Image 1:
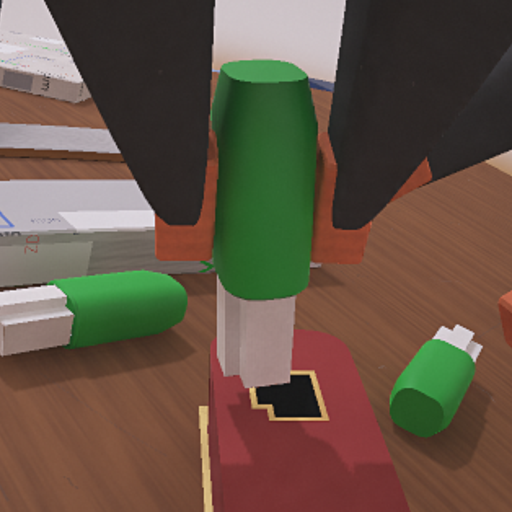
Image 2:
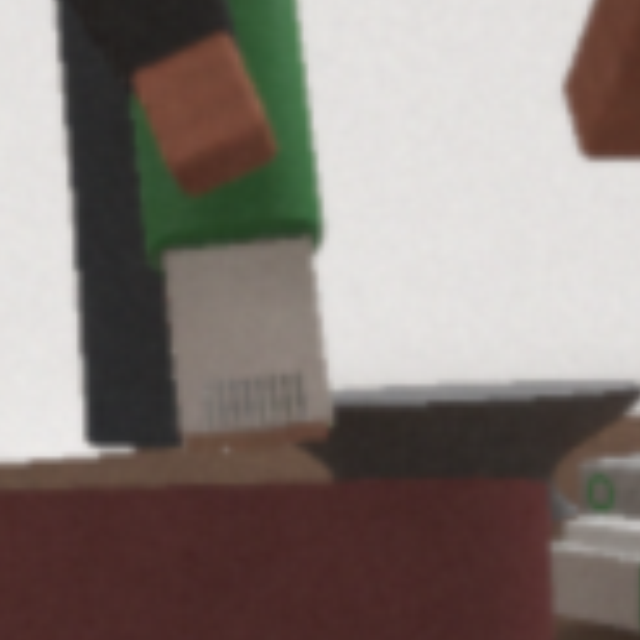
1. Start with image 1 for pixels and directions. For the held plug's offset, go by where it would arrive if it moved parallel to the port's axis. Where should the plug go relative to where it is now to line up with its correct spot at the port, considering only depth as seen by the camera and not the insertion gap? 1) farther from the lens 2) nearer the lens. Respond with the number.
1
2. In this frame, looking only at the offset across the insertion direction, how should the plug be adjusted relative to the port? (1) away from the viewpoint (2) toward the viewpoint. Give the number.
1
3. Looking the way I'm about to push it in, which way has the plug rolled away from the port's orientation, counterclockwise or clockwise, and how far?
Counterclockwise, 9°.
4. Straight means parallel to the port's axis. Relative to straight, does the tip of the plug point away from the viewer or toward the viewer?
away
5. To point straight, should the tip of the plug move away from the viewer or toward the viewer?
toward
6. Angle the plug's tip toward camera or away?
toward
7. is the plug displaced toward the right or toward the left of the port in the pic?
toward the left
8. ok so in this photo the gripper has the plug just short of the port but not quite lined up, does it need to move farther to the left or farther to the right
farther to the right
